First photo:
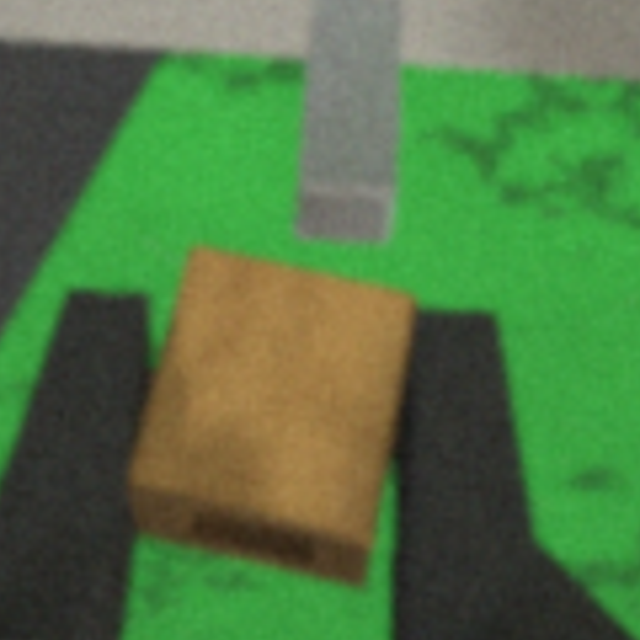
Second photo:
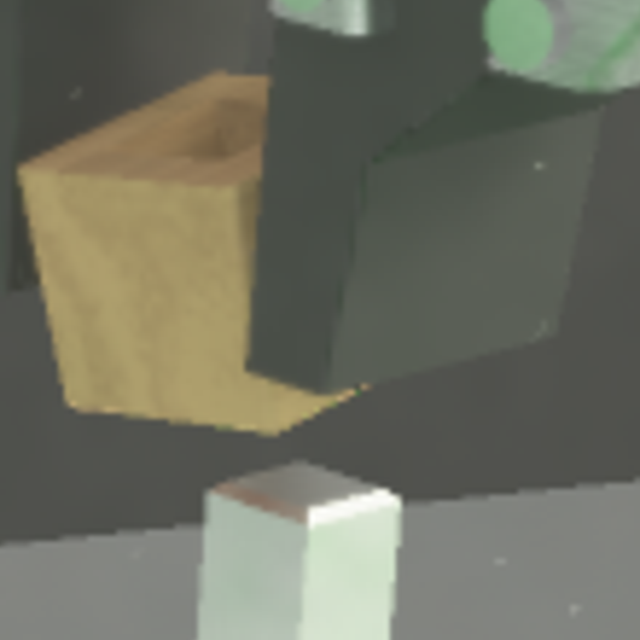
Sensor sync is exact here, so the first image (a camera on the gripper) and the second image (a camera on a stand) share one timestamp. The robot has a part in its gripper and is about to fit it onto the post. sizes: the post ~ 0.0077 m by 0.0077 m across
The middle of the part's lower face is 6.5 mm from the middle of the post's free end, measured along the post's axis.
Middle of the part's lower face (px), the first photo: (303, 306)
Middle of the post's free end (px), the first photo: (344, 219)
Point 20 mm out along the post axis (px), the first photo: (329, 499)
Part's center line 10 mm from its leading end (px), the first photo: (268, 454)
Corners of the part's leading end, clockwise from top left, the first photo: (190, 241), (420, 293), (405, 365), (198, 317)
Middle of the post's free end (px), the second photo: (304, 485)
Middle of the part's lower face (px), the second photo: (266, 371)
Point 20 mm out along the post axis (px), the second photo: (330, 157)
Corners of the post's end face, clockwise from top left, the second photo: (225, 481), (301, 461), (384, 489), (308, 509)
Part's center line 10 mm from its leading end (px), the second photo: (235, 211)
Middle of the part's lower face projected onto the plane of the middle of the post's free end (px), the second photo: (258, 476)
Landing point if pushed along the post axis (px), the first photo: (309, 224)
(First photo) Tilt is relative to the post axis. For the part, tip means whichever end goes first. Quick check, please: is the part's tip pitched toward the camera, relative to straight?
Yes
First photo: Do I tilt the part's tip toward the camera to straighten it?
No.
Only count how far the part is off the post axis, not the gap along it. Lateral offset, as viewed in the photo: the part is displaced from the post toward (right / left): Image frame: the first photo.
Left
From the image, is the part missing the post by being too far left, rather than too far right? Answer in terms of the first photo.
Yes
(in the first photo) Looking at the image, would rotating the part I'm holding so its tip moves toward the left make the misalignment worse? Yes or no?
No
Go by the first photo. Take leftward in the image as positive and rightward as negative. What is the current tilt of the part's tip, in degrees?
-10°
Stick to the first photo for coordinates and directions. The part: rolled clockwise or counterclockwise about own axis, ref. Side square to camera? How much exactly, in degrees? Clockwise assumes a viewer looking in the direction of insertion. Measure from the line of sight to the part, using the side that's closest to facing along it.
3° counterclockwise
